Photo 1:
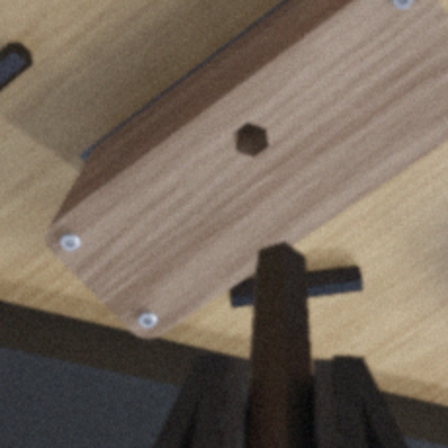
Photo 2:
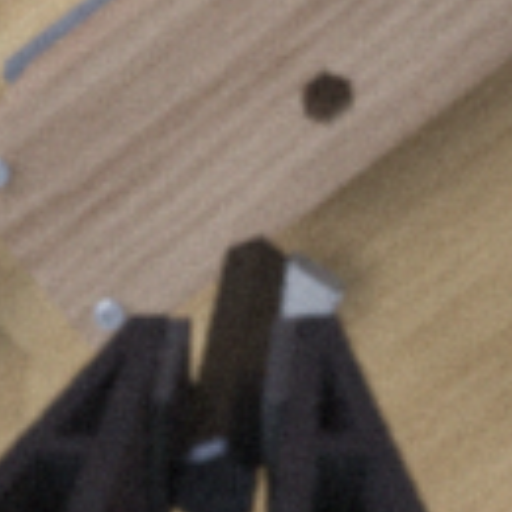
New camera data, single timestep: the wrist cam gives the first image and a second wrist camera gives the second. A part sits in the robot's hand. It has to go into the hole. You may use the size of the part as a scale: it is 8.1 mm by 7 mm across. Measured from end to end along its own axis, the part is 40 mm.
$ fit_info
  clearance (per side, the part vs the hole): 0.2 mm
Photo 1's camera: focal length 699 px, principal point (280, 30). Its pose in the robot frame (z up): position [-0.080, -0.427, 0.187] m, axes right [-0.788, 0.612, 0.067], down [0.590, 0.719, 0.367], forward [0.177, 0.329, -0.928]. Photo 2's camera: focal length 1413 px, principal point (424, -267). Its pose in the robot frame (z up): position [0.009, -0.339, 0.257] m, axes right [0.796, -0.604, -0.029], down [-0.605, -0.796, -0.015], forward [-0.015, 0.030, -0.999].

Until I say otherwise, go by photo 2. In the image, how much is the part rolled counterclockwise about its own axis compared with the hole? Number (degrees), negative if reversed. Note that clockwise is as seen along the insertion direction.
-17
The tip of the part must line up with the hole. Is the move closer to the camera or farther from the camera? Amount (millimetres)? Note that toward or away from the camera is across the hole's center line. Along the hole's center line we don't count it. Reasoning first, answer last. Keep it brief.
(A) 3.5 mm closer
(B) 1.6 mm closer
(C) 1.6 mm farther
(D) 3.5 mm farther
Photo 2: tip at (255, 267), hole at (328, 98)
Photo 1: tip at (280, 262), hole at (250, 139)
Let g be the gap along the axis, d the offset away from photo 2's camera, and s the offset to the right in photo 2
s ≈ -5.8 mm
In photo 2 it looks 18.1 mm out along the axis: 0.32 g + 0.95 d + 0.04 s = 18.1
In photo 1 it looks 17.2 mm out along the axis: 0.43 g - 0.9 d - 0.03 s = 17.2
Solving: g = 46.9 mm, d = 3.5 mm
=> A
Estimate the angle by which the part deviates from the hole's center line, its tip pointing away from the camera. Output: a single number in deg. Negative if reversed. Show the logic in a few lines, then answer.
Tip at (255, 267)
30 mm back along its center line: (227, 423)
If it were straight, that would be at (227, 423)
The difference has a component of 0.0 px closer to the camera
At about 11.23 px/mm, that's 0.0 / 11.23 = 0.0 mm
Its tail end leans asin(0.0 / 30) = 0° that way
=> 0
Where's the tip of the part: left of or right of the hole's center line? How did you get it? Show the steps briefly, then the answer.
Tip at (255, 267), hole at (328, 98)
Gap along the axis ≈ 46.9 mm
Pushed straight in, it lands at (283, 118)
Its miss has a component of 41.5 px left
Scale that way ≈ 7.11 px/mm
Offset = 41.5 / 7.11 = 5.8 mm
=> Left
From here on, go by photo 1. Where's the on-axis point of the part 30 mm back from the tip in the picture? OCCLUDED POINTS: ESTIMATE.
(280, 435)
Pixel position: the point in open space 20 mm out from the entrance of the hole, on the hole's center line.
(246, 187)
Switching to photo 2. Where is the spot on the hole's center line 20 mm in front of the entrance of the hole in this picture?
(322, 150)
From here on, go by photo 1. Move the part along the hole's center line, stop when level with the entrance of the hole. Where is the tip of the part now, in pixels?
(280, 127)
